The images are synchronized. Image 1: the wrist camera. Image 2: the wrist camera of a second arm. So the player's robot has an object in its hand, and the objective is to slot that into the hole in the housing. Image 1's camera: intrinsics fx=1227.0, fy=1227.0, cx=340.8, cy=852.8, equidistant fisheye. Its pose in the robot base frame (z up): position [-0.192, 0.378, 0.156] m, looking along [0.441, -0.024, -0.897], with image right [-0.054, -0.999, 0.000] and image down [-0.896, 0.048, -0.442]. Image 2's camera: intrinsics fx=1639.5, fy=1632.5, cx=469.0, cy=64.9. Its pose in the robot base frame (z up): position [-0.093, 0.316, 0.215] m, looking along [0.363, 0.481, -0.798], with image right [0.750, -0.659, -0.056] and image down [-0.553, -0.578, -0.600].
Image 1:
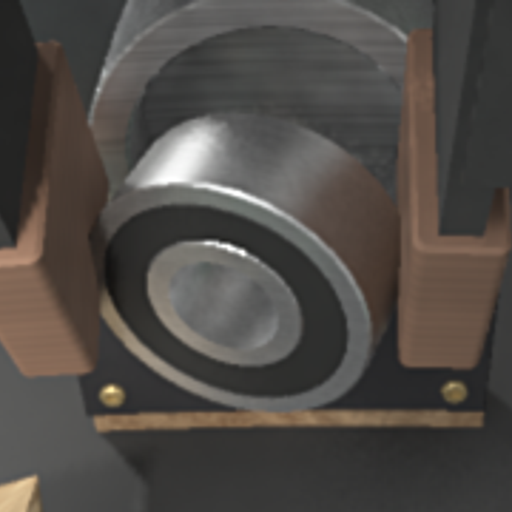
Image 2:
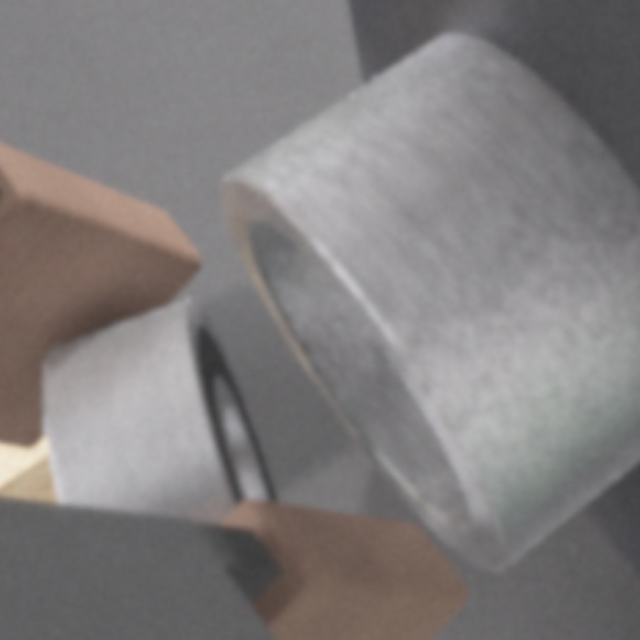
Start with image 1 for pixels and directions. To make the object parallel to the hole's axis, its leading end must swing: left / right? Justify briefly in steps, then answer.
Leading end at (269, 233)
10 mm back along its center line: (234, 288)
If it were straight, that would be at (265, 285)
The difference has a component of 31.3 px left
At about 9.42 px/mm, that's 31.3 / 9.42 = 3.3 mm
Its rear end leans asin(3.3 / 10) = 19° that way, so its leading end points right
=> left
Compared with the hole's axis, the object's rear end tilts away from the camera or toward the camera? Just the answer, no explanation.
away
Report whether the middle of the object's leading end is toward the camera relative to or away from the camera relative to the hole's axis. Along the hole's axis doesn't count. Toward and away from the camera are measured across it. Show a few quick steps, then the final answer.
Image 1: leading end at (269, 233), hole at (272, 153)
Image 2: leading end at (248, 471), hole at (354, 375)
Let g be the gap along the axis, d the offset away from image 1's camera, and s the offset to the right in image 1
s ≈ 0.4 mm
In image 1 it looks 9.2 mm out along the axis: 0.52 g + 0.86 d = 9.2
In image 2 it looks 12.7 mm out along the axis: 0.98 g + 0.17 d - 0.06 s = 12.7
Solving: g = 12.4 mm, d = 3.2 mm
=> away
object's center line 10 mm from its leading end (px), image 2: (143, 509)
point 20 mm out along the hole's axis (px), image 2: (169, 508)
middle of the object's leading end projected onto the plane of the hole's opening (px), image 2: (358, 391)
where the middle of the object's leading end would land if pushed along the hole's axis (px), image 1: (273, 176)
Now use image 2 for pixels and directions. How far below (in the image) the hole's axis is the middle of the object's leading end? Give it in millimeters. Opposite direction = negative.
+1.5
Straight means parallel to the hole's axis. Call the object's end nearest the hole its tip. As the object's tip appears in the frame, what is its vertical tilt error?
Tip tilted down
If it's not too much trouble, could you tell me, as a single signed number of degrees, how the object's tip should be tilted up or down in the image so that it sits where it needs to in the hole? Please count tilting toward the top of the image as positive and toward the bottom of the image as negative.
+16°
